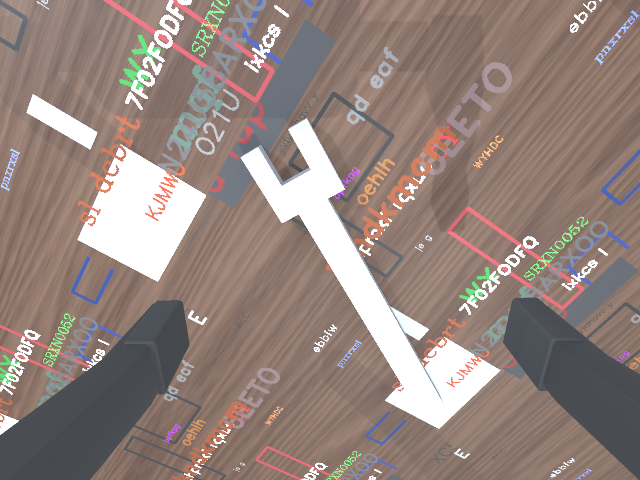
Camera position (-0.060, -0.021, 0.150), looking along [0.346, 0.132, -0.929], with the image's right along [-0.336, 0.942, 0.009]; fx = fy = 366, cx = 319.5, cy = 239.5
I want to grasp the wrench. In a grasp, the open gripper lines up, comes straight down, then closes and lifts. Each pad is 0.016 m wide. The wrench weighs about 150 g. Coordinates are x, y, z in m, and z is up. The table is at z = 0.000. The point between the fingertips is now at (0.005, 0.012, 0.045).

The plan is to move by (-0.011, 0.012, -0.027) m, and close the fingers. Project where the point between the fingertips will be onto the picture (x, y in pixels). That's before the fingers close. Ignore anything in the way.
(380, 270)

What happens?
The fingers miss it, and close on air.
